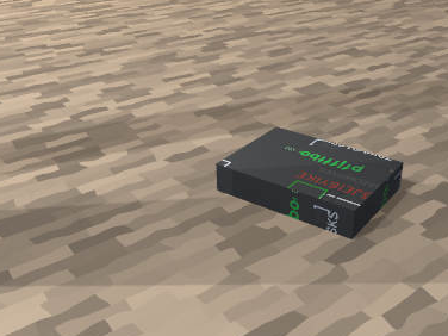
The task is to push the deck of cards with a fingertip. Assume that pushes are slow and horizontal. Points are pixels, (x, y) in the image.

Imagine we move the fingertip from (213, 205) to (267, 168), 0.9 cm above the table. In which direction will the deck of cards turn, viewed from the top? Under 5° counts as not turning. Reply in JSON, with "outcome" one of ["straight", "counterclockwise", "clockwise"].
{"outcome": "clockwise"}
